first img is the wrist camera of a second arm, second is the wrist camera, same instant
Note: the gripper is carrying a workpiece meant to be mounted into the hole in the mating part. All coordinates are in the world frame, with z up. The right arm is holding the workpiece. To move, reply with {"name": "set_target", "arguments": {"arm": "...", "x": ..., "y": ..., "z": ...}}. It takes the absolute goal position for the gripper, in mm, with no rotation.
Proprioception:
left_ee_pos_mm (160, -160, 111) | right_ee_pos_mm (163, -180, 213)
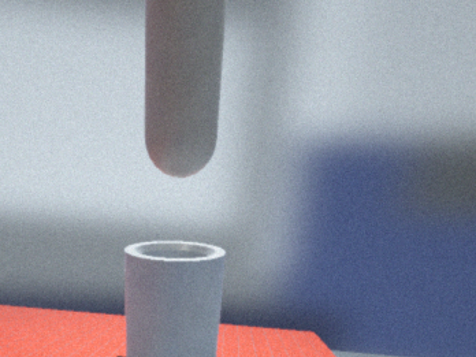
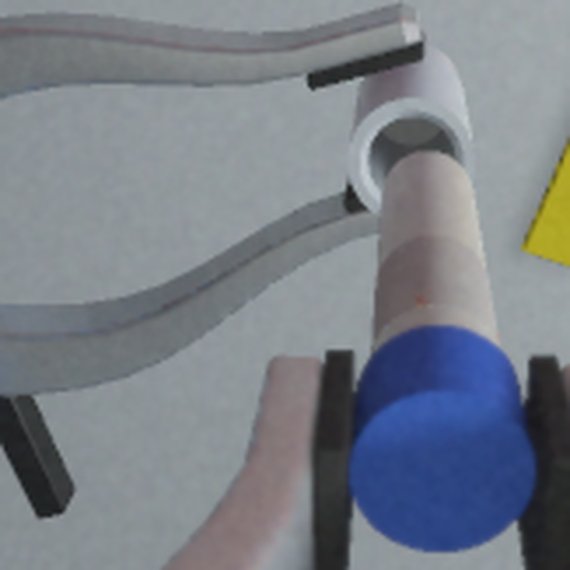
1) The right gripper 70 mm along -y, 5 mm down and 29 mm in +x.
{"name": "set_target", "arguments": {"arm": "right", "x": 192, "y": -250, "z": 208}}
